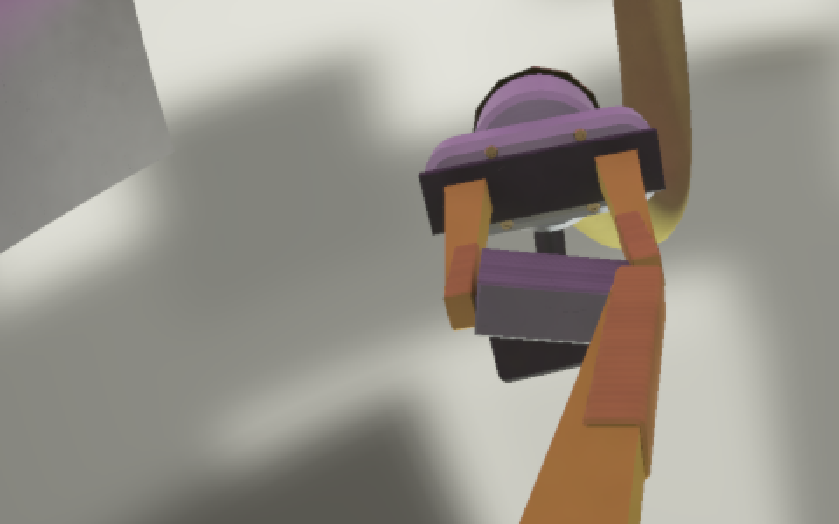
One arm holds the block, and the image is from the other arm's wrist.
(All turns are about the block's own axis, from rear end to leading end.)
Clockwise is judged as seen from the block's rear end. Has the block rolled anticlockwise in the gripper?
Yes

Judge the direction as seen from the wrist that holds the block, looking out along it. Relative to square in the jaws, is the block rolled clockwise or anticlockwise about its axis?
Anticlockwise

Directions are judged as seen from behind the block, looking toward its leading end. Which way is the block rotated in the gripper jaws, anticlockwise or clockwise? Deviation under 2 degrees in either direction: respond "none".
Anticlockwise

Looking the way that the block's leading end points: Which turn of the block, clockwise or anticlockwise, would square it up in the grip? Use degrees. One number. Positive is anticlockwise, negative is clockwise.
-17.2
